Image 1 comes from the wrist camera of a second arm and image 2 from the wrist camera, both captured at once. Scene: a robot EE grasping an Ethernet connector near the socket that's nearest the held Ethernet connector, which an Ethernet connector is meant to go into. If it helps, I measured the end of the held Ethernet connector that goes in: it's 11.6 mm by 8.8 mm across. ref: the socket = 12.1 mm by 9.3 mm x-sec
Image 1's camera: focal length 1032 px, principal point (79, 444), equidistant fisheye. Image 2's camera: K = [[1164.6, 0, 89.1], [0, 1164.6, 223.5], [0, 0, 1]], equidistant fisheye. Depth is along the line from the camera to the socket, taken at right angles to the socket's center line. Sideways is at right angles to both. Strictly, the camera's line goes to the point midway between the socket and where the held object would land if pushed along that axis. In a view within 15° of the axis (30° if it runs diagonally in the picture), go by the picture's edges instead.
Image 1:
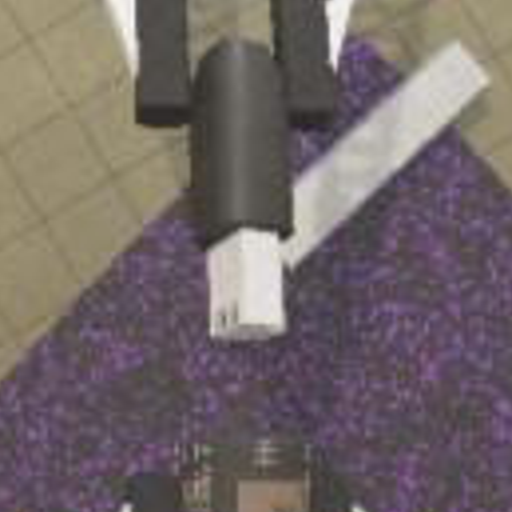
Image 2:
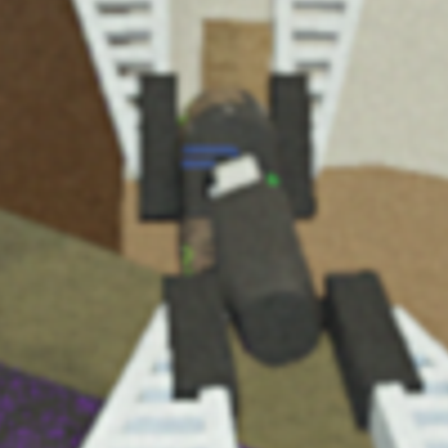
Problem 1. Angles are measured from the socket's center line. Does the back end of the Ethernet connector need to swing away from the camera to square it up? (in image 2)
No
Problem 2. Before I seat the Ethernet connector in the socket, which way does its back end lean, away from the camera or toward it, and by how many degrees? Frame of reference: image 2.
Away from the camera, by 6 degrees.
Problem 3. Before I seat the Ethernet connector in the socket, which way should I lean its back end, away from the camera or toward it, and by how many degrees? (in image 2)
Toward the camera, by 6 degrees.
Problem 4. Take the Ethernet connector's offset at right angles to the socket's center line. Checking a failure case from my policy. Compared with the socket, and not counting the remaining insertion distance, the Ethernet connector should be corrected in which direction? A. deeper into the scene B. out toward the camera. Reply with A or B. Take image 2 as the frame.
A
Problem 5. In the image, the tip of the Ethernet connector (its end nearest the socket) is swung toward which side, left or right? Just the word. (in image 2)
right
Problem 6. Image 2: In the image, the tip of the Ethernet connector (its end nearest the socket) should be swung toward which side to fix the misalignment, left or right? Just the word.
left
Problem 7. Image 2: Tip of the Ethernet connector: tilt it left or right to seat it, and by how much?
Left by 2°
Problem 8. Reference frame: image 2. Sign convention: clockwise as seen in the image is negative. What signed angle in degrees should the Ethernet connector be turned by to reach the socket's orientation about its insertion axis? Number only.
-20
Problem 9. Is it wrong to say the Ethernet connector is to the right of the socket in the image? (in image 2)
No
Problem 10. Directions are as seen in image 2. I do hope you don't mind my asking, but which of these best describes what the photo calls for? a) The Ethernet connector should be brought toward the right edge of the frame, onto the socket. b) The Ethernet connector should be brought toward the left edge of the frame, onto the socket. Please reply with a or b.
b
